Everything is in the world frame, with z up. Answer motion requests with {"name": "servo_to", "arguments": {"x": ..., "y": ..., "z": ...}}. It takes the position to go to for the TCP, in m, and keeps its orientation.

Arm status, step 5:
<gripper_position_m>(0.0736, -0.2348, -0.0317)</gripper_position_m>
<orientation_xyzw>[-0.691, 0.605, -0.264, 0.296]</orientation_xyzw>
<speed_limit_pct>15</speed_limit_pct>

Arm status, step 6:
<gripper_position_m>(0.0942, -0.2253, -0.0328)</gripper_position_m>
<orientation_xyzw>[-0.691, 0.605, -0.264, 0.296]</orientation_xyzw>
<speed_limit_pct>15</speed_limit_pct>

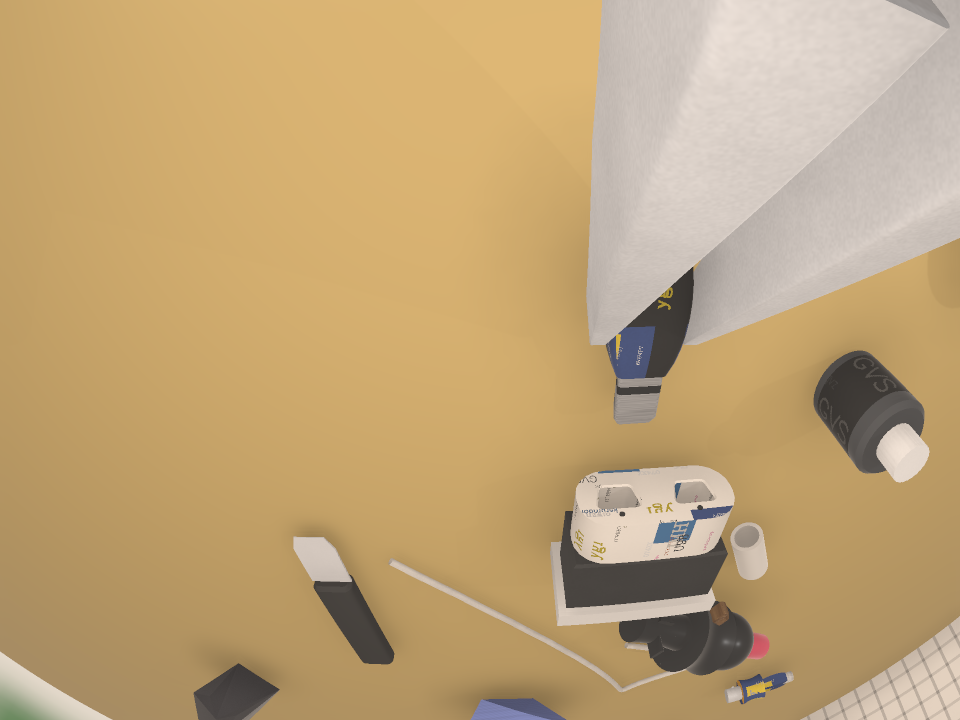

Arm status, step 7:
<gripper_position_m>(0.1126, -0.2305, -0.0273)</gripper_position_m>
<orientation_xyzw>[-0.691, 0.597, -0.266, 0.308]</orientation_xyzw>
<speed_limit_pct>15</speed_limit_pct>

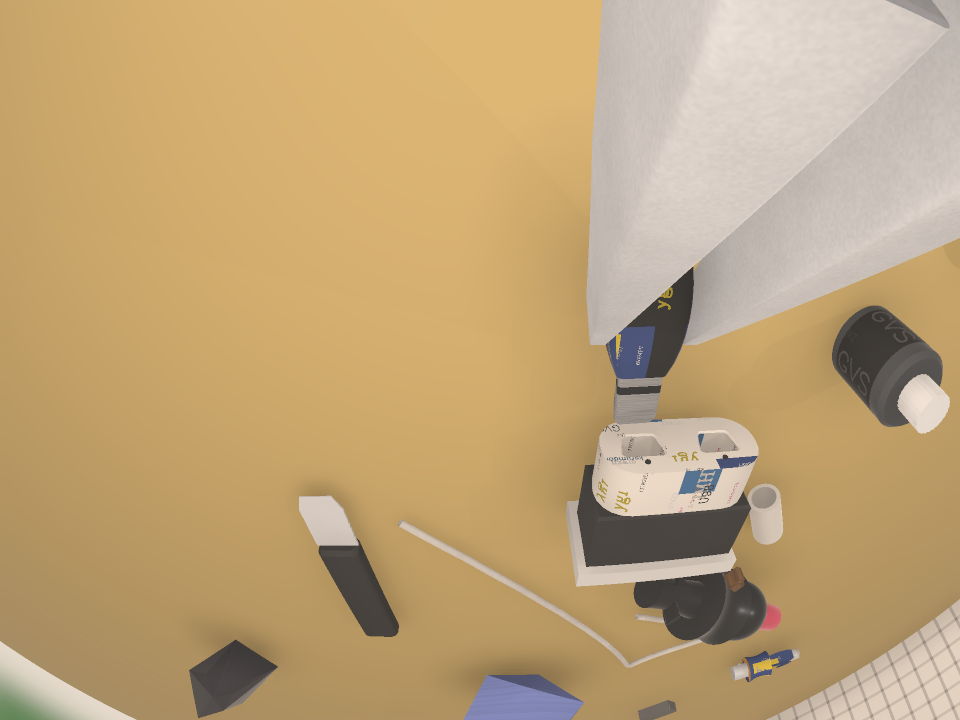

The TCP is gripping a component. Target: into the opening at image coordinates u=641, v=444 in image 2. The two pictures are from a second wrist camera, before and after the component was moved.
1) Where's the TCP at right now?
(0.1126, -0.2305, -0.0273)
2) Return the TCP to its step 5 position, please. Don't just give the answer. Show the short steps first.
Now at (0.1126, -0.2305, -0.0273)
Move by (-0.0390, -0.0043, -0.0044)
x: 0.1126 - 0.0390 = 0.0736
y: -0.2305 - 0.0043 = -0.2348
z: -0.0273 - 0.0044 = -0.0317
Answer: {"name": "servo_to", "arguments": {"x": 0.0736, "y": -0.2348, "z": -0.0317}}
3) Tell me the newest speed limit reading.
15%
